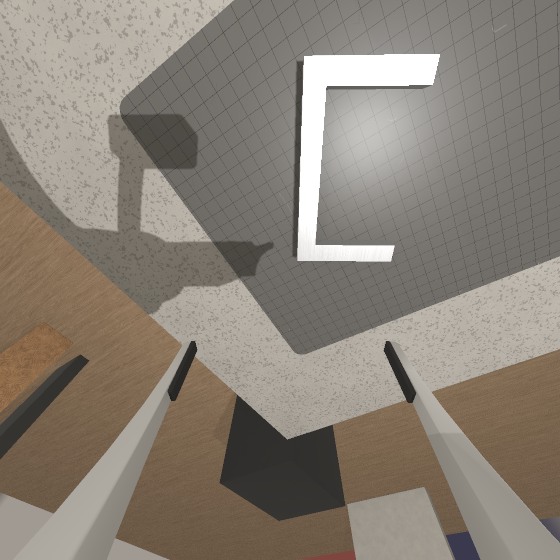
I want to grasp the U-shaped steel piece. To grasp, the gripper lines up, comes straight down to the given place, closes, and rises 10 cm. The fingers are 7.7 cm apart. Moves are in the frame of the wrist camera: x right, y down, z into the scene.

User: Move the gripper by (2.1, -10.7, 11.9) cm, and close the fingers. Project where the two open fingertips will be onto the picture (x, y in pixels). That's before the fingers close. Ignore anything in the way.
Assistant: (264, 191) and (351, 189)

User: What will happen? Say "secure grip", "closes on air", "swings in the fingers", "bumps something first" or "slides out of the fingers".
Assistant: secure grip

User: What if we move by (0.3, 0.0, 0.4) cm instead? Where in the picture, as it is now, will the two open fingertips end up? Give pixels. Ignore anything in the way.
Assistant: (205, 342) and (386, 342)

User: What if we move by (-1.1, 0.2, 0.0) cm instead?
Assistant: (170, 350) and (357, 350)

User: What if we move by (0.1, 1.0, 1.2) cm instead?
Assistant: (208, 360) and (376, 360)

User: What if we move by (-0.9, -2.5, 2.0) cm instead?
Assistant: (192, 285) and (348, 283)

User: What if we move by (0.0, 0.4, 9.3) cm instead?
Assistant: (236, 318) and (334, 318)

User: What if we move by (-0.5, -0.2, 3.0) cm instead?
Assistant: (206, 326) and (350, 326)

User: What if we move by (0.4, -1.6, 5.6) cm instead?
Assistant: (232, 297) and (352, 296)
